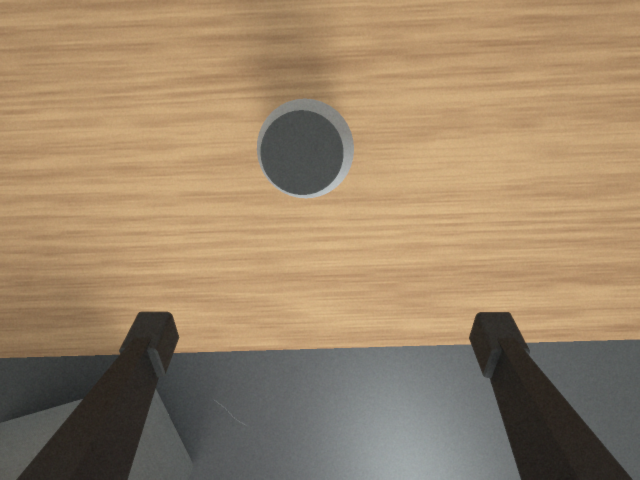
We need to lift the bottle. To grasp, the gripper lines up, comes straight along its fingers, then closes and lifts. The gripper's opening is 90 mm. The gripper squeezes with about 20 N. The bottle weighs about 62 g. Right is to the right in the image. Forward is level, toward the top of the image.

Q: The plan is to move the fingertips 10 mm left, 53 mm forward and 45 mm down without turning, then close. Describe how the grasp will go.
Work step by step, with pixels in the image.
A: Open fingertips: [177, 142] and [415, 141]
Their height above the table: 67 mm
Way in: clear.
The fingers overlap it by 21 mm from their tips.
Width at the pads: 32 mm
Once gripped, the pads press on it about 25° from head-on.
Weight: about 62 g
Center of mass: [307, 147]
The pads can hold that.
Answer: It's held firmly, and lifts cleanly.

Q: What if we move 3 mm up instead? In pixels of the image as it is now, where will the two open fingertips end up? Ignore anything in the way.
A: [173, 329] and [475, 330]

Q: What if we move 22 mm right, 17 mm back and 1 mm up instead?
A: [249, 376] and [536, 377]

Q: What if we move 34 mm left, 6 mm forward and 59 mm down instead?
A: [145, 250] and [348, 250]

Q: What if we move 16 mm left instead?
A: [123, 325] and [417, 325]

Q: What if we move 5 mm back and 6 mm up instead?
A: [168, 350] and [476, 351]

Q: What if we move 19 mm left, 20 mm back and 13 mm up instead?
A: [101, 409] and [413, 410]

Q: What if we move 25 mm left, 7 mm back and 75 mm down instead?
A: [180, 265] and [364, 265]
